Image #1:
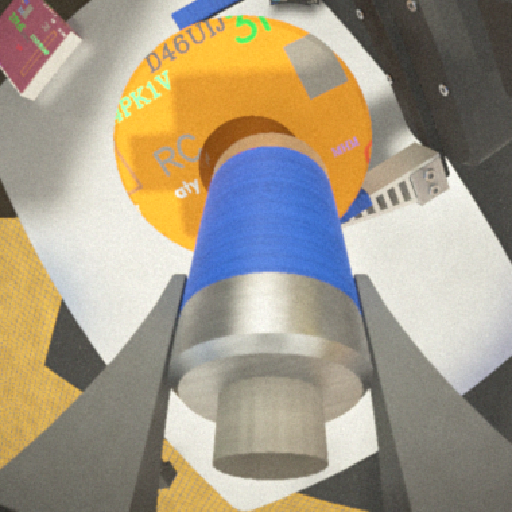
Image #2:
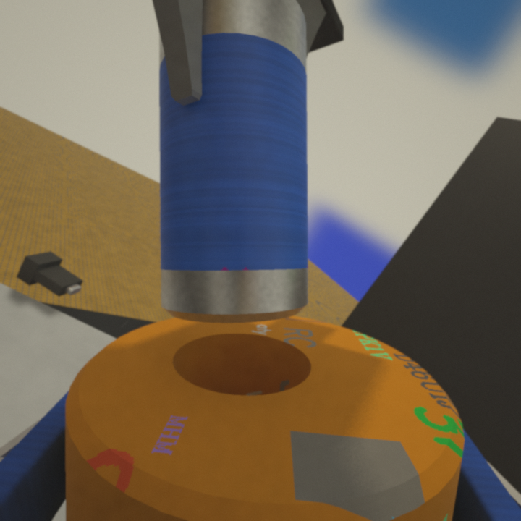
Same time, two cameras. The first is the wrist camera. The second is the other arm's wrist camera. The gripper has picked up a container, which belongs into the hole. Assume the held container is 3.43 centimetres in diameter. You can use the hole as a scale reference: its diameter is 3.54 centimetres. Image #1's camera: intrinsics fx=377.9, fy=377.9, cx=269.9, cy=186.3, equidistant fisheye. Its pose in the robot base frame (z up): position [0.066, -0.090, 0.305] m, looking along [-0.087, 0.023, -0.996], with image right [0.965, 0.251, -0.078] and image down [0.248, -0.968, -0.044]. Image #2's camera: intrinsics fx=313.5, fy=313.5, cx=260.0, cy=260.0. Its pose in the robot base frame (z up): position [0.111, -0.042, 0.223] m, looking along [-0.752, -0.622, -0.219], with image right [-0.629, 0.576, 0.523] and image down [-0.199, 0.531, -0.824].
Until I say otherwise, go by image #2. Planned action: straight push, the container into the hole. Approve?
No. Tilt the container's tail end 4.2° to the right and 7.2° toward the viewer, pivoting on its leading end. Move the container 3 mm to the right and 5 mm away from the viewer. Then slide it straight in.
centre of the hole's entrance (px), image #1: (251, 167)
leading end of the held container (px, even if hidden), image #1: (270, 183)
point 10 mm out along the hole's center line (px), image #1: (252, 179)
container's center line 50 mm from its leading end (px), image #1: (270, 318)
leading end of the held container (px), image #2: (236, 310)
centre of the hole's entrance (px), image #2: (243, 357)
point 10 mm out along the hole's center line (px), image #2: (245, 320)
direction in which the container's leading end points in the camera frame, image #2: [0.01, 1.00, 0.00]
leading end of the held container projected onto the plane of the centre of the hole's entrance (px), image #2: (232, 365)
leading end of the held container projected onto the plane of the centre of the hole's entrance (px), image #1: (267, 165)
